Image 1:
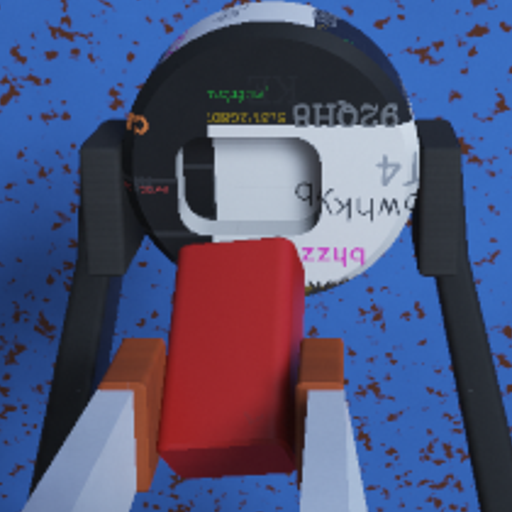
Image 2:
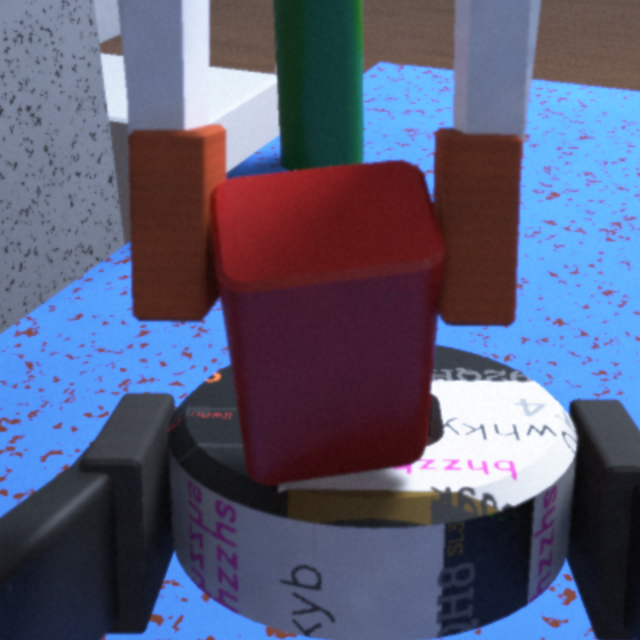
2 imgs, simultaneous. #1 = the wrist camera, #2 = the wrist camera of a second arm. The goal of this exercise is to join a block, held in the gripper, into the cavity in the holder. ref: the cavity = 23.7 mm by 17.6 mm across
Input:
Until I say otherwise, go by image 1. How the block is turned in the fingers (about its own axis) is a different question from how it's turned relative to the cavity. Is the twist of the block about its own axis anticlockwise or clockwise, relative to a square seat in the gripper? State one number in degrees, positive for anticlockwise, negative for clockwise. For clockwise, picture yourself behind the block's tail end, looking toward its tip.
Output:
10
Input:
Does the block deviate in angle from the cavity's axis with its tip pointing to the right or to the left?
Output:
Left
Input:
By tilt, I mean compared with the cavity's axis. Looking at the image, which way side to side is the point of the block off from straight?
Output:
Left
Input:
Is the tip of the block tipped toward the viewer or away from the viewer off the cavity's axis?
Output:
Toward
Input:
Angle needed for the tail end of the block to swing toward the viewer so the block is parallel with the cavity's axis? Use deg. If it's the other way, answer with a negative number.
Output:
32
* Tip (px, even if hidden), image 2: [331, 425]
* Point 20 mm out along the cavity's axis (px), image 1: [238, 240]
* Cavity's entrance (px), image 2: [343, 414]
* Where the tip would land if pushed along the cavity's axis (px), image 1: [245, 248]
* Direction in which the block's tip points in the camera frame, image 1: [0.01, -0.80, 0.61]
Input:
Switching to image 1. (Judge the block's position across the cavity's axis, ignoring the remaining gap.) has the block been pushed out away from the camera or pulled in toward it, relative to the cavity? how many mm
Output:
pushed out away from the camera, 11.2 mm
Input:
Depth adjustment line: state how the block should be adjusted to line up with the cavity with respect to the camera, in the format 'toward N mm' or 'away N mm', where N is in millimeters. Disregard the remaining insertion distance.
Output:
toward 11.2 mm
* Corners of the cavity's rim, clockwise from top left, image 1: [175, 136], [321, 136], [321, 235], [180, 235]
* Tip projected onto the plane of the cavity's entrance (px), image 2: [331, 458]
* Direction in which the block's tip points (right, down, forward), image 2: [0.00, 0.63, 0.77]
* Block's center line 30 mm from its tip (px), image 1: [230, 436]
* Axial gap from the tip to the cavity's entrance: 4.0 mm
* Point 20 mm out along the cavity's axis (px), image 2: [344, 255]
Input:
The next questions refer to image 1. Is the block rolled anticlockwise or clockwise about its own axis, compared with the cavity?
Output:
Anticlockwise
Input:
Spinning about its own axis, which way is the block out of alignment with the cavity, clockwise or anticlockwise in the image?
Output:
It's out anticlockwise.
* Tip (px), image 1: [242, 259]
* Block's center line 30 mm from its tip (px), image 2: [325, 246]
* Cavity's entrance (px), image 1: [249, 187]
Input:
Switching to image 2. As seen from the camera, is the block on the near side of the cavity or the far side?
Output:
near
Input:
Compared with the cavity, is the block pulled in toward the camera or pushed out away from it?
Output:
Pulled in
